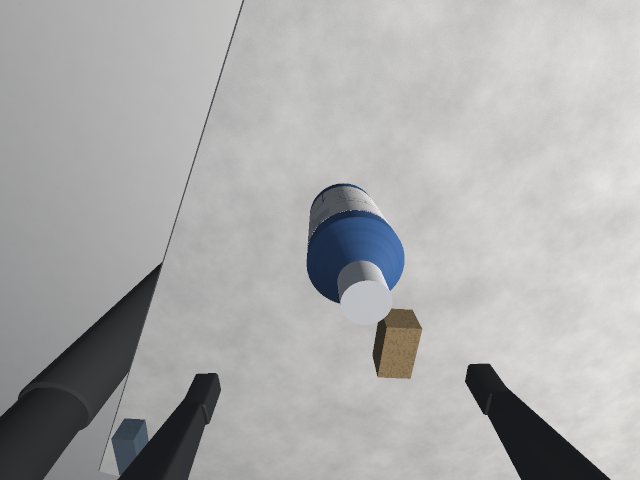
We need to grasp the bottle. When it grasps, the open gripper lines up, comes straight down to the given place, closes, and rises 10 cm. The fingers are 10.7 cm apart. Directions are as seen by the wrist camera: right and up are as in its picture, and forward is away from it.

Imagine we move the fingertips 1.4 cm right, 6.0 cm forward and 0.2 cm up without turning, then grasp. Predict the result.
The fingers miss it, and close on air.

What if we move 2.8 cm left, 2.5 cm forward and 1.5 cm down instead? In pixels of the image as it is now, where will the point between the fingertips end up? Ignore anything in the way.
[285, 383]

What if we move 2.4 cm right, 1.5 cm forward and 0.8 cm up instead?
[388, 346]
